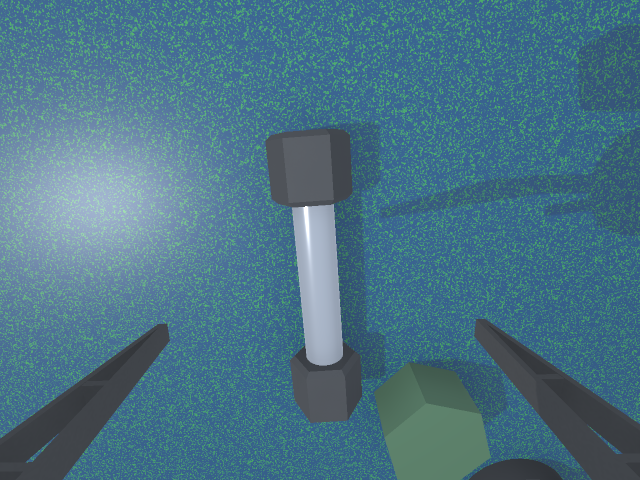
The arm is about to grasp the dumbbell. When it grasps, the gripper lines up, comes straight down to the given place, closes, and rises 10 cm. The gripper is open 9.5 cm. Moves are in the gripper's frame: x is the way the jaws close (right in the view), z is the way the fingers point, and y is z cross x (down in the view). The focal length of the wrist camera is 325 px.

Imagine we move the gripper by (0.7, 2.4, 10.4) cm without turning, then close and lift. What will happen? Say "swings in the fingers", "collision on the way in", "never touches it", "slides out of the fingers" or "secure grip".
secure grip
